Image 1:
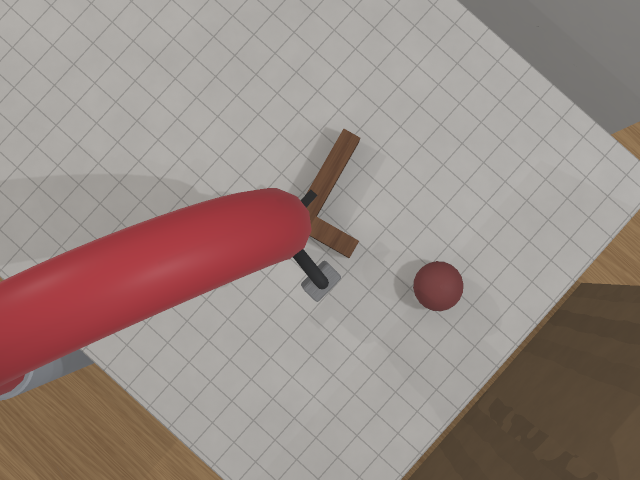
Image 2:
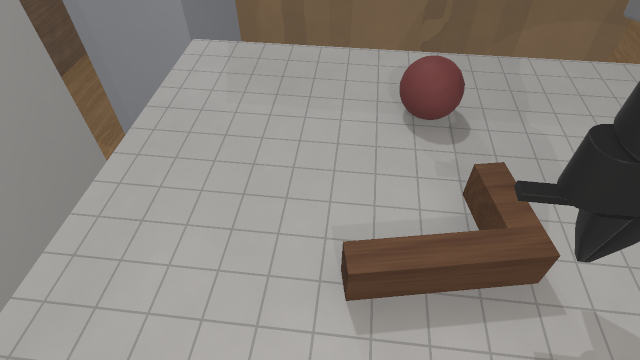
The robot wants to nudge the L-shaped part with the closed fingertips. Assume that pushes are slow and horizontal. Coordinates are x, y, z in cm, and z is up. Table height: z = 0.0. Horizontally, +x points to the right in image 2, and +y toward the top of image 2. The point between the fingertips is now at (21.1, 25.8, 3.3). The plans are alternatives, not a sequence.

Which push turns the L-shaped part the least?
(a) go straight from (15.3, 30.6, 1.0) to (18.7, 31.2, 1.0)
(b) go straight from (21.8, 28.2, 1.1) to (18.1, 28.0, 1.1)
(b)

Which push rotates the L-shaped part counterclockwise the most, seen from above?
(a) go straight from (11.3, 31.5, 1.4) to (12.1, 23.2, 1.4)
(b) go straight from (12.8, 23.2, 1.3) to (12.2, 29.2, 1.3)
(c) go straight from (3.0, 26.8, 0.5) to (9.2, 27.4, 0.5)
(a)

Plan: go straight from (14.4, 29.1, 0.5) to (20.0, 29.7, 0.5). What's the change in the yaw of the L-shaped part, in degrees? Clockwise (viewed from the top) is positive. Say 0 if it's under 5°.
10

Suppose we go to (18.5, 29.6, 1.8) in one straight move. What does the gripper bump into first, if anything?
The L-shaped part

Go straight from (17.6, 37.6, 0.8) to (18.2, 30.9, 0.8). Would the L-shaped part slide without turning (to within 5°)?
No.

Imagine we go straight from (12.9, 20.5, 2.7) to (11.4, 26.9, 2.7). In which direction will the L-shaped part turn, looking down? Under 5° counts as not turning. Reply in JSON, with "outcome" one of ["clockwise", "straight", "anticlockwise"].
{"outcome": "clockwise"}

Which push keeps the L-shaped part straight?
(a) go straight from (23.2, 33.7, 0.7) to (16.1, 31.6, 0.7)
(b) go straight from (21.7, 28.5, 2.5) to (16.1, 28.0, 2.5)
(b)

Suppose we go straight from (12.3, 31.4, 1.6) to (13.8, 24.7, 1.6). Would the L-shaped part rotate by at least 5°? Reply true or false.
true

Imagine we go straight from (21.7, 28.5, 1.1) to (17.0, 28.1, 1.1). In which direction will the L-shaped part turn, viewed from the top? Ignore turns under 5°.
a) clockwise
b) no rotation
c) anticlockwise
b

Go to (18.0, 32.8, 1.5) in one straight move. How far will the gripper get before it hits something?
About 2.2 cm
